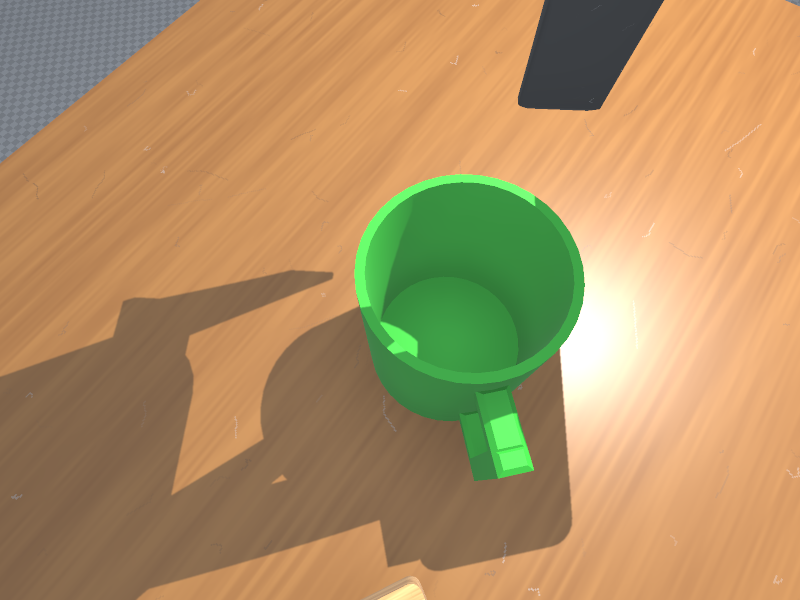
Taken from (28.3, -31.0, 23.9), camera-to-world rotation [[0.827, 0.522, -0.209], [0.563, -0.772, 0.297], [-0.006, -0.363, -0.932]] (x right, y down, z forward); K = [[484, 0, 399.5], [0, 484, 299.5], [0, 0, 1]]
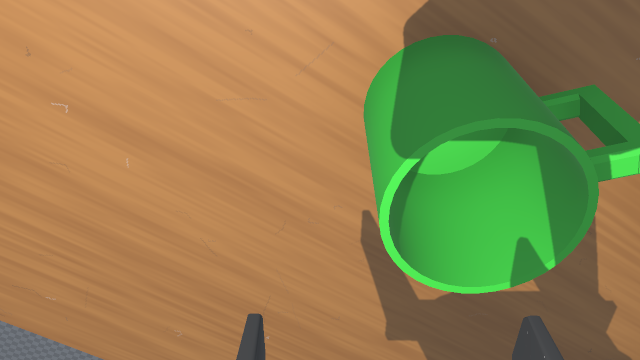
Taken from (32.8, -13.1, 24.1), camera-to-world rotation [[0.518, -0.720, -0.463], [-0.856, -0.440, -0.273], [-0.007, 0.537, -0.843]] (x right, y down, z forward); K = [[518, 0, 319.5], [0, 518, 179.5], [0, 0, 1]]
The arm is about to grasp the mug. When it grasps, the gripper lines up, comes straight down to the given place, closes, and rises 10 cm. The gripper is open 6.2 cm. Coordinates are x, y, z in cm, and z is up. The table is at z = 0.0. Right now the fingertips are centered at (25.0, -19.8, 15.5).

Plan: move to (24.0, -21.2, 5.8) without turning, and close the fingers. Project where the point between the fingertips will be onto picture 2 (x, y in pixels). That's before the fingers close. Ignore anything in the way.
(379, 180)

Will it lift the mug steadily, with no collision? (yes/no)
yes
